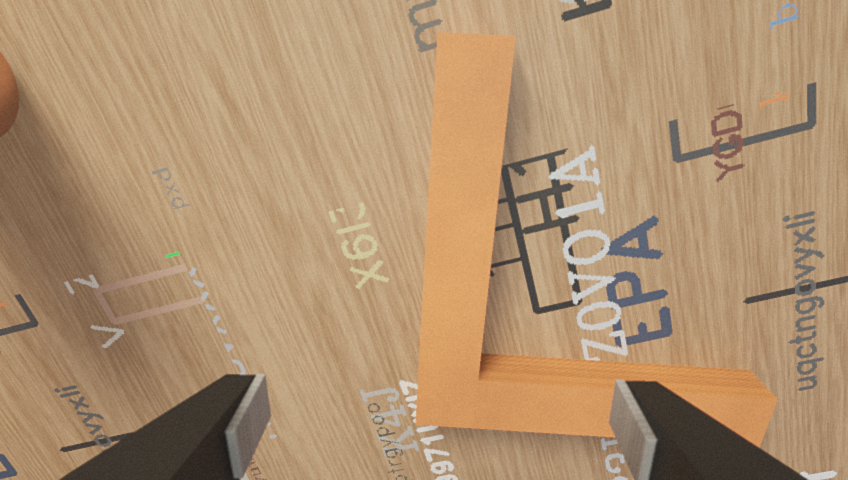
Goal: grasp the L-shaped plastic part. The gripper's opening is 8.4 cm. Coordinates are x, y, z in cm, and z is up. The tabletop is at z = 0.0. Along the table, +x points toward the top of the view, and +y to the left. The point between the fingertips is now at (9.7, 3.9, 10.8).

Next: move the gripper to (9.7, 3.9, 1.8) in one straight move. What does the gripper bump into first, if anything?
Nothing
